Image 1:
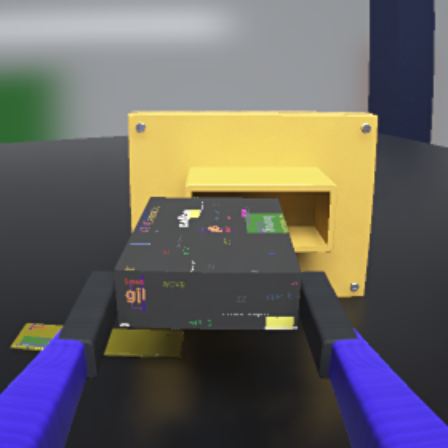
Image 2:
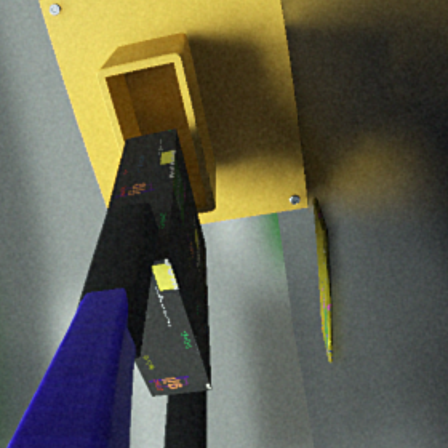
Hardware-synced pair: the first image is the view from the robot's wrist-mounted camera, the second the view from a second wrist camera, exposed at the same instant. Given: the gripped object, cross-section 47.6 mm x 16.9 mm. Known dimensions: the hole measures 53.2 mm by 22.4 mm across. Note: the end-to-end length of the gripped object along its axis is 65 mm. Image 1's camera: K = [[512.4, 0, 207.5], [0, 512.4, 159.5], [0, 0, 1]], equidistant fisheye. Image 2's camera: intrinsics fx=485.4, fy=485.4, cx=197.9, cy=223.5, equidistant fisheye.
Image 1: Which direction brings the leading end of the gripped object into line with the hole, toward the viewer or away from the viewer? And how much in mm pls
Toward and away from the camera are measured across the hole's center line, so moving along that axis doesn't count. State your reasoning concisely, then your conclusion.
Image 1: leading end at [213, 219], hole at [261, 219]
Image 2: leading end at [168, 194], hole at [159, 144]
Let g be the gap along the axis, d the offset away from image 1's camera, and s the offset to the right in image 1
s ≈ -17.6 mm
In image 1 it looks -5.9 mm out along the axis: 0.31 g + 0.94 d + 0.14 s = -5.9
In image 2 it looks 16.0 mm out along the axis: 0.43 g - 0.55 d - 0.72 s = 16.0
Solving: g = 2.2 mm, d = -4.4 mm
Answer: Away, 4.4 mm
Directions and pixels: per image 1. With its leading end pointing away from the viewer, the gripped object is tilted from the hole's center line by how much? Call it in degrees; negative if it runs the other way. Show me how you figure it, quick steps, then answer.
Leading end at [213, 219]
50 mm back along its center line: [209, 277]
If it were straight, that would be at [215, 271]
The difference has a component of 4.6 px away from the viewer
At about 3.23 px/mm, that's 4.6 / 3.23 = 1.4 mm
Its rear end leans asin(1.4 / 50) = 2° that way, so its leading end points toward the viewer
Answer: -2
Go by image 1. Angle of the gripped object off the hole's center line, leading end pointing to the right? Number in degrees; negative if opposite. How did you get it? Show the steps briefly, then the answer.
Leading end at [213, 219]
50 mm back along its center line: [209, 277]
If it were straight, that would be at [215, 271]
The difference has a component of 7.6 px to the left
At about 3.53 px/mm, that's 7.6 / 3.53 = 2.2 mm
Its rear end leans asin(2.2 / 50) = 3° that way, so its leading end points to the right
Answer: 3
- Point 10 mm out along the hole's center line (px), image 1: [263, 228]
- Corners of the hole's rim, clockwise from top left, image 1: [191, 191], [330, 190], [327, 246], [191, 247]
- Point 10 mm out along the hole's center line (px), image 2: [155, 158]
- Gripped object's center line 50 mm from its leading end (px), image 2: [161, 296]
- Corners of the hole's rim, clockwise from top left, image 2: [104, 77], [173, 61], [208, 206], [147, 216]
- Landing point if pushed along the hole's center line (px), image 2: [168, 191]
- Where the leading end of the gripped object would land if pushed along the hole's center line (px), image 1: [213, 217]
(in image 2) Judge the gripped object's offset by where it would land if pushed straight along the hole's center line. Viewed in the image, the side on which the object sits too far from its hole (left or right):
Right
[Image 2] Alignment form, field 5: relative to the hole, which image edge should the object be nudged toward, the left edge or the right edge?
Left edge
